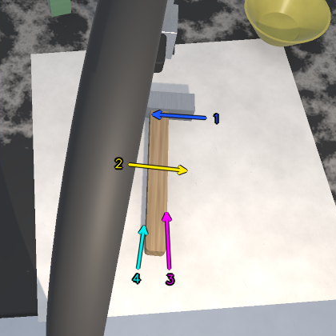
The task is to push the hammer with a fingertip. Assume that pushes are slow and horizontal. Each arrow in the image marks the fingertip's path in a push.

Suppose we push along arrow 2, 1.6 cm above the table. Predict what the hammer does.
It slides, and turns counterclockwise by about 35° (seen from above).

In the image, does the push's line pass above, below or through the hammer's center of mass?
Below it

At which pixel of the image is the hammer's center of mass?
(161, 112)
